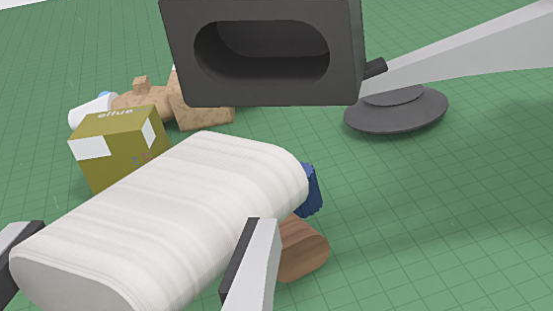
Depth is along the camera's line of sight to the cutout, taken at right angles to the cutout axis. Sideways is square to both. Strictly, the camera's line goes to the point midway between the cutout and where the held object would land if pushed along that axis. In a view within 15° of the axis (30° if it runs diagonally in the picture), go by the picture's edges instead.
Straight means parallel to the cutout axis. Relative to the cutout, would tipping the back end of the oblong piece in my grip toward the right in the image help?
Yes

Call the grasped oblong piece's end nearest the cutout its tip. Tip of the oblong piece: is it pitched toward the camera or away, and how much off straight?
Toward, 14°

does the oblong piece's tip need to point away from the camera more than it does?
yes

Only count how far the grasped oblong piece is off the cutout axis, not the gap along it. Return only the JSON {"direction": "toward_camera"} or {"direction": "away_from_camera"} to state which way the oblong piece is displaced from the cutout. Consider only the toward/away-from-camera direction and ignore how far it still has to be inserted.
{"direction": "away_from_camera"}

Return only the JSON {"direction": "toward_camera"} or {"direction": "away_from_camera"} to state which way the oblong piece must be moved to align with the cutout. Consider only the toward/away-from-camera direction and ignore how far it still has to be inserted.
{"direction": "toward_camera"}

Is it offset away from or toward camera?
Away

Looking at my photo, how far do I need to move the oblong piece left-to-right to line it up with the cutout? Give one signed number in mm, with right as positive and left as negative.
-8.9 mm
